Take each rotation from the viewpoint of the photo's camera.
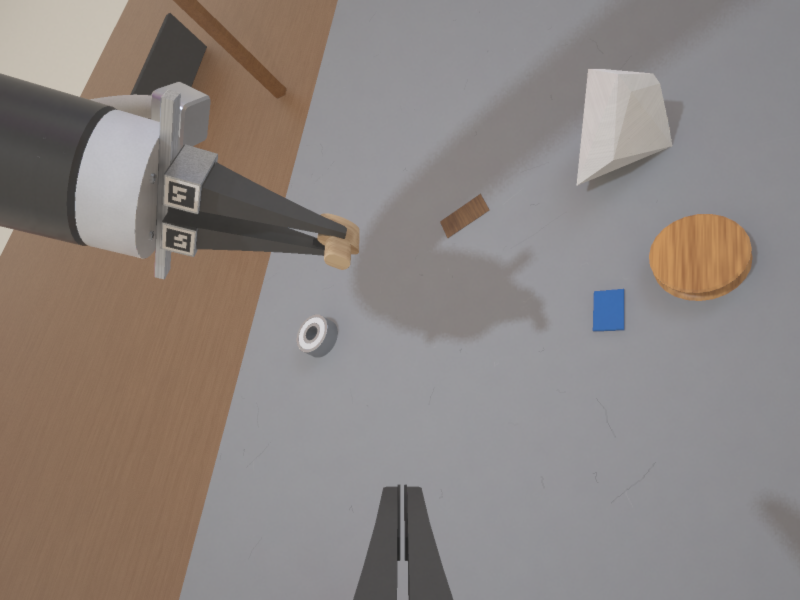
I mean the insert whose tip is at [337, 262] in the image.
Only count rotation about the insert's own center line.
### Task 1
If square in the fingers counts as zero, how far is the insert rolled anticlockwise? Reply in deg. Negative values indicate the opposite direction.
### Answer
-9
